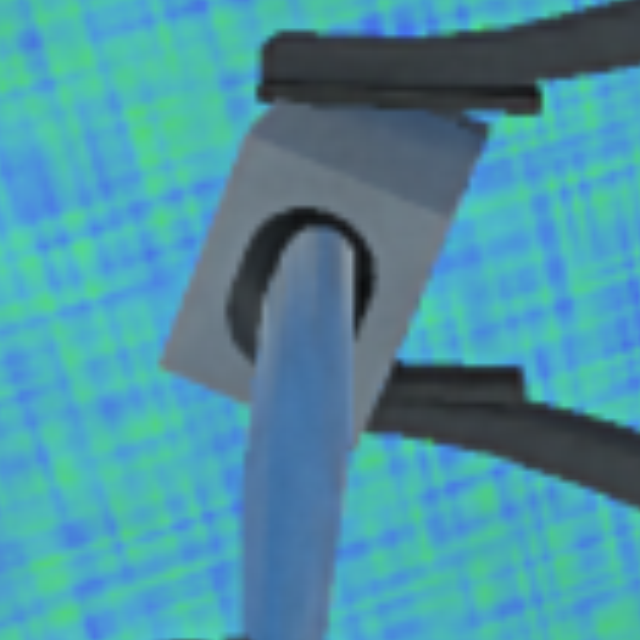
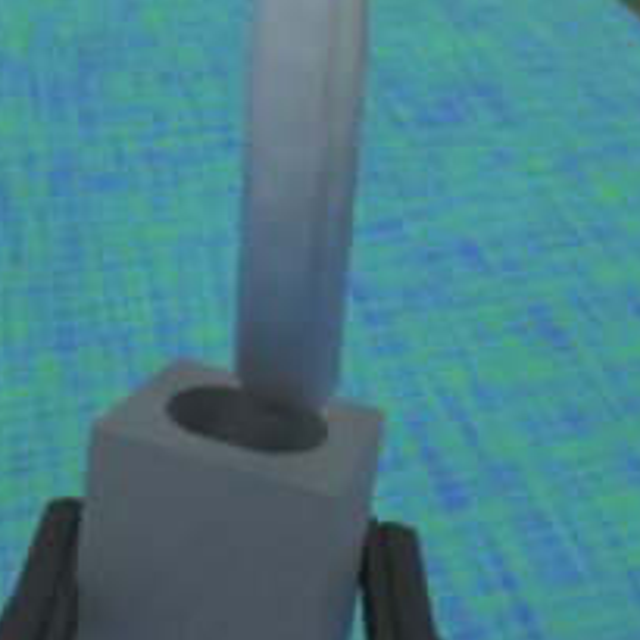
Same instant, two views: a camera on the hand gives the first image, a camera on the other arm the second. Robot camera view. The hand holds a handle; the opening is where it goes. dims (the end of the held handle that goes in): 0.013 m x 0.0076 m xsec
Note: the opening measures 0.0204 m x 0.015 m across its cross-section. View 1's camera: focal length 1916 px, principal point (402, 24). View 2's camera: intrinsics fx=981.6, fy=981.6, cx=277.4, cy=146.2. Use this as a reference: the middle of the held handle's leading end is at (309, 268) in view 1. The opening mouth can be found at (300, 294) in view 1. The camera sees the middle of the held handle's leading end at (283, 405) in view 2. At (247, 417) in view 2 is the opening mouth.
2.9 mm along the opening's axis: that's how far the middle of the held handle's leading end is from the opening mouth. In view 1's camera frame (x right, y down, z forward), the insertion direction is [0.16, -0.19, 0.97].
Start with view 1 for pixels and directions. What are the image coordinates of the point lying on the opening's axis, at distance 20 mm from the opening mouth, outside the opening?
(258, 359)

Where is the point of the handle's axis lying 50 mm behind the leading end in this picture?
(293, 502)

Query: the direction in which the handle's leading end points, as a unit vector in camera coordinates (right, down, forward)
[-0.02, -0.27, 0.96]

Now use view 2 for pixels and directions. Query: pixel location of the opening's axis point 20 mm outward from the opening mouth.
(267, 260)

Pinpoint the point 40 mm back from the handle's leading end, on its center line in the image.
(305, 85)

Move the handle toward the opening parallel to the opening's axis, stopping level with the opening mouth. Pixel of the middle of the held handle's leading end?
(280, 427)

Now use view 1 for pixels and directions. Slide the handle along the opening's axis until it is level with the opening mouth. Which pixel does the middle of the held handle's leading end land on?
(315, 260)

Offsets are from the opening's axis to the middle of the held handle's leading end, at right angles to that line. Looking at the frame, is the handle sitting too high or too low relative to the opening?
Too high

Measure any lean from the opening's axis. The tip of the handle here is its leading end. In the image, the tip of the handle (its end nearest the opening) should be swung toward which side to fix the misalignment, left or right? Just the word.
right

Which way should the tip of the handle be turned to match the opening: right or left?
Right

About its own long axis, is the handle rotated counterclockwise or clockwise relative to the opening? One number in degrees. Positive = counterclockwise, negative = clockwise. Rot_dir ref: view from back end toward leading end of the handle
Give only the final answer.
-2

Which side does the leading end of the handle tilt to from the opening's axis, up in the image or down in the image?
up

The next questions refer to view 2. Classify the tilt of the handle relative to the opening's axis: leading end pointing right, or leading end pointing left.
right

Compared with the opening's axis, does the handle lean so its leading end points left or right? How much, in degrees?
right, 3°

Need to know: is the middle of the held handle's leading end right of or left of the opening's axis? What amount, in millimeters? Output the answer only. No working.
right, 4 mm
